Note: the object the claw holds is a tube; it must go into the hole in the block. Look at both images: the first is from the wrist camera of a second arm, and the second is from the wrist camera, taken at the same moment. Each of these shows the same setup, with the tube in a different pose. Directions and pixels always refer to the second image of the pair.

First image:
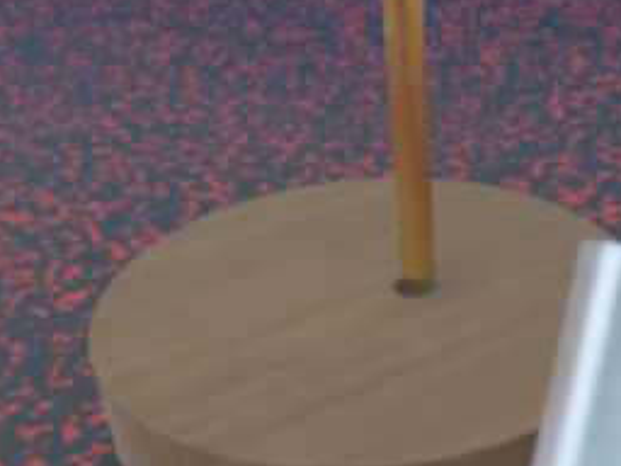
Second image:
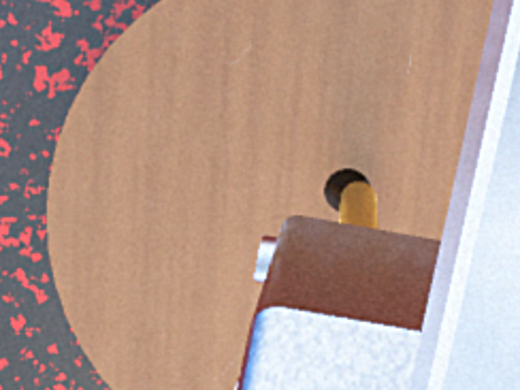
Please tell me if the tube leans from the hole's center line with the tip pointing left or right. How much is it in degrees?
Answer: 0°
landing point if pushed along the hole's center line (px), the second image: [358, 193]
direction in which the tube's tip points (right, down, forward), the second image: [0.00, -0.22, 0.98]

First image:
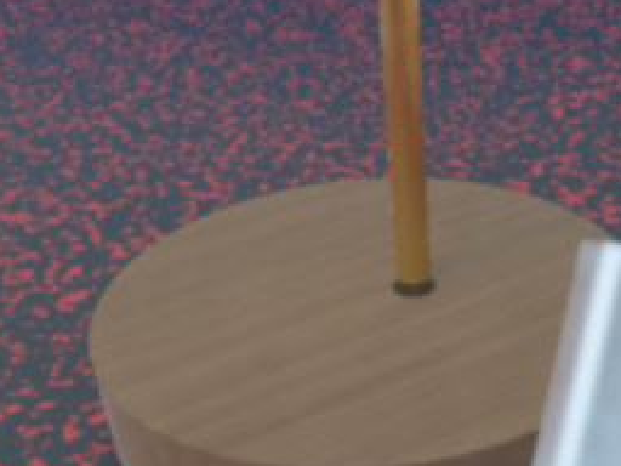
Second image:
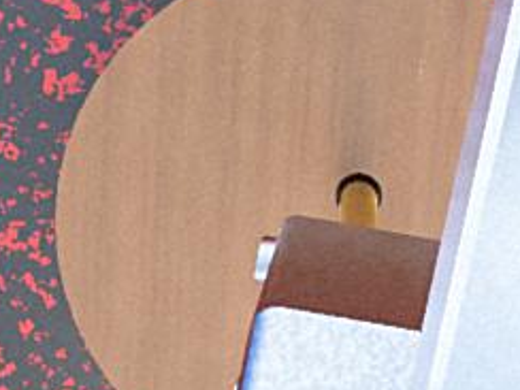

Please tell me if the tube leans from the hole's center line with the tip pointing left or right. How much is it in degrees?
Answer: 0°
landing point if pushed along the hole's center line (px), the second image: [358, 195]
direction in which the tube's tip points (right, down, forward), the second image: [0.00, -0.22, 0.98]
